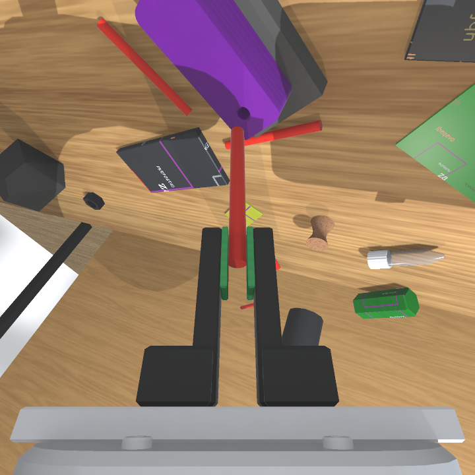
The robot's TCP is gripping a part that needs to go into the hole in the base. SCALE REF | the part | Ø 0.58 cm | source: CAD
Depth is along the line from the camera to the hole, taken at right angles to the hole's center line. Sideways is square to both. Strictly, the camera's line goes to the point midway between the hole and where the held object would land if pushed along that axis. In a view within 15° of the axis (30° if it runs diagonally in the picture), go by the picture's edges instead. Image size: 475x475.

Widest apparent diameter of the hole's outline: 14 px
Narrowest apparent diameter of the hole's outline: 12 px
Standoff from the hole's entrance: 0.0130 m

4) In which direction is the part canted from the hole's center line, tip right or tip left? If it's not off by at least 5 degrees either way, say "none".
Left

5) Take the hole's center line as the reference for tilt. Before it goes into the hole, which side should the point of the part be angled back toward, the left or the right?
It should be angled back toward the right.
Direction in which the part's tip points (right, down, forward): [0.00, -0.84, 0.54]
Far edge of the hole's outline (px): (239, 119)
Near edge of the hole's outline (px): (246, 109)
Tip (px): (237, 132)
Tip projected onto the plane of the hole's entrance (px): (247, 115)
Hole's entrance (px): (242, 114)
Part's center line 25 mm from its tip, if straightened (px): (214, 169)
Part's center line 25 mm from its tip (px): (237, 173)
